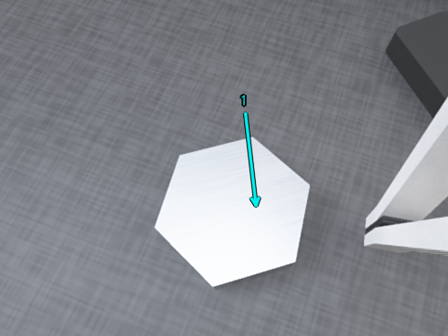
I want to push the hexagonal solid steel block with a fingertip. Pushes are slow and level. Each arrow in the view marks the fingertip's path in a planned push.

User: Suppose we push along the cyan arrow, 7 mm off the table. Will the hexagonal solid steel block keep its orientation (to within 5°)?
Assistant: No
